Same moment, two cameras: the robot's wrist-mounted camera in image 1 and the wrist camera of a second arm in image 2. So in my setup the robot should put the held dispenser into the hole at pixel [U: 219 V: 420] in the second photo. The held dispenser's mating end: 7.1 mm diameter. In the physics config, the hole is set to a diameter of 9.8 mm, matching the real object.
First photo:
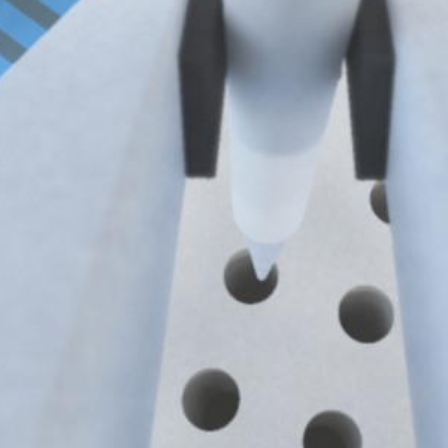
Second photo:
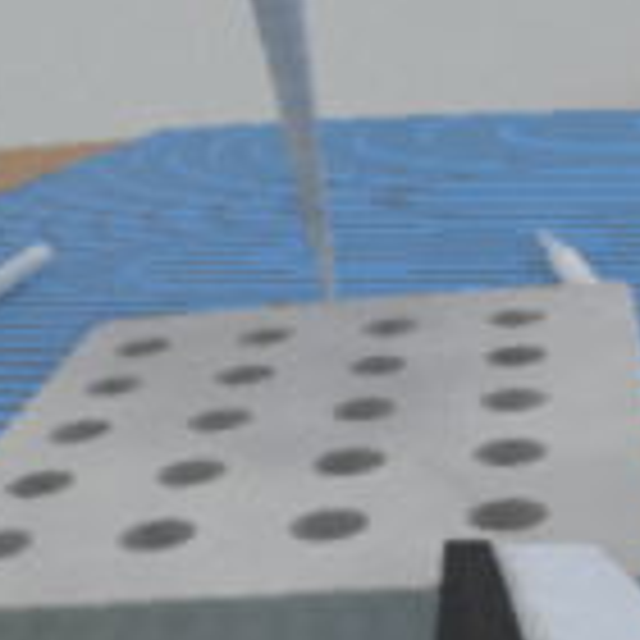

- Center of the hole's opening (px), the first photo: (366, 313)
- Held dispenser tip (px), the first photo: (261, 275)
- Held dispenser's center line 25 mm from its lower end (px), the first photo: (265, 244)
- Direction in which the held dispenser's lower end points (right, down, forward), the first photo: [-0.02, 0.44, 0.90]
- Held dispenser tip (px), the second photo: (333, 308)
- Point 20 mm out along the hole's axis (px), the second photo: (199, 286)
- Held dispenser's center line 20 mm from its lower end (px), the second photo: (308, 169)
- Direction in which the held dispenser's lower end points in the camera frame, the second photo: [0.20, 0.89, 0.40]
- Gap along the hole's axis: 15 mm
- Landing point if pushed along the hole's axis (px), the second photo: (345, 406)
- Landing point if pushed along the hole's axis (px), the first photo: (263, 292)

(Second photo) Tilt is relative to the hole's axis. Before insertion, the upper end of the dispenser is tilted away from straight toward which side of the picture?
Left

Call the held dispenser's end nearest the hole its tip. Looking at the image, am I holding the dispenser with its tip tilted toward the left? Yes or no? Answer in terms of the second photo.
No

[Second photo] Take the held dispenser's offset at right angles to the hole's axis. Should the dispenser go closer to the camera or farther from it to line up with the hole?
Farther

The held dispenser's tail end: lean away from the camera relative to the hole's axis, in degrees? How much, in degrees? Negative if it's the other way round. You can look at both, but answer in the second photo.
+1

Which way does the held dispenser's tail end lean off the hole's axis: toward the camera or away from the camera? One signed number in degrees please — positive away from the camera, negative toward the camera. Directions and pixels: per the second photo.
+1
